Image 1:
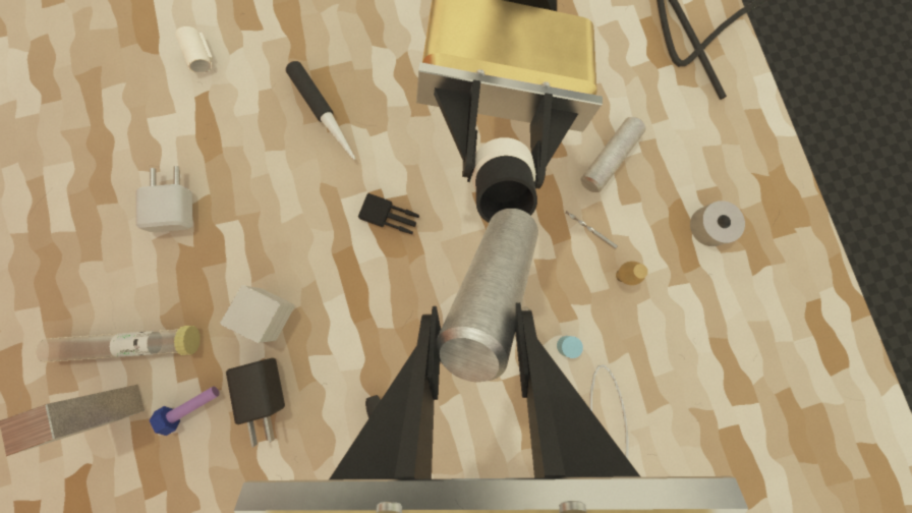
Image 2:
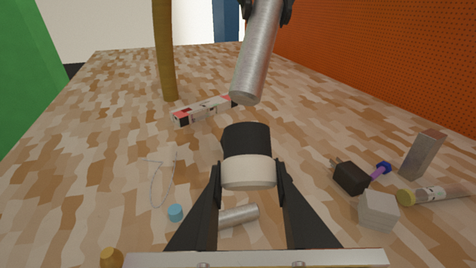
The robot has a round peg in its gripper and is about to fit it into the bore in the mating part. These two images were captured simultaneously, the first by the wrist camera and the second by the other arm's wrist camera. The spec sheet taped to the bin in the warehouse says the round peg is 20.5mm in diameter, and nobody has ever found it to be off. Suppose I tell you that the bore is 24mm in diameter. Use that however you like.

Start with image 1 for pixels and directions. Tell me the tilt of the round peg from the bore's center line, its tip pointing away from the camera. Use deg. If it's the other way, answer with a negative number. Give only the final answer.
13
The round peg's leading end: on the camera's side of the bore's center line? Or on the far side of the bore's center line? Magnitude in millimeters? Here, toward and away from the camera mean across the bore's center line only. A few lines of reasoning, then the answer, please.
Image 1: tip at x=513, y=228, bore at x=506, y=203
Image 2: tip at x=243, y=100, bore at x=246, y=130
Let g be the gap along the axis, d the offset away from image 1's camera, and s the offset to the right in image 1
s ≈ 1.7 mm
In image 1 it looks 10.7 mm out along the axis: 0.6 g + 0.8 d - 0.01 s = 10.7
In image 2 it looks 18.4 mm out along the axis: 0.93 g - 0.34 d + 0.12 s = 18.4
Solving: g = 19.2 mm, d = -1.0 mm
=> 1.0 mm to the camera's side
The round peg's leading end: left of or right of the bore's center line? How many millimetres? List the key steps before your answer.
Tip at x=513, y=228, bore at x=506, y=203
Gap along the axis ≈ 19.1 mm
Pushed straight in, it lands at x=510, y=200
Its miss has a component of 3.8 px right
Scale that way ≈ 2.27 px/mm
Offset = 3.8 / 2.27 = 1.7 mm
=> 1.7 mm right
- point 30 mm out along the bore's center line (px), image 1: x=512, y=249
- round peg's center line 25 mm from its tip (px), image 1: x=502, y=262
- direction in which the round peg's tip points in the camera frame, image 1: [0.28, -0.53, 0.80]
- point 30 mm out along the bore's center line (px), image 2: x=244, y=87
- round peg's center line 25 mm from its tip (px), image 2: x=252, y=64
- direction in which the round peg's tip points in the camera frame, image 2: [-0.25, 0.95, -0.19]
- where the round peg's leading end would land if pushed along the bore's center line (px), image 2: x=244, y=129
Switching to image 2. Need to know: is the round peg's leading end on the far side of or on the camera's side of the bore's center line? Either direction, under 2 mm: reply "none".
none
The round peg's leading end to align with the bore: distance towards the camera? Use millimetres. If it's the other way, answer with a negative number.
-1.5
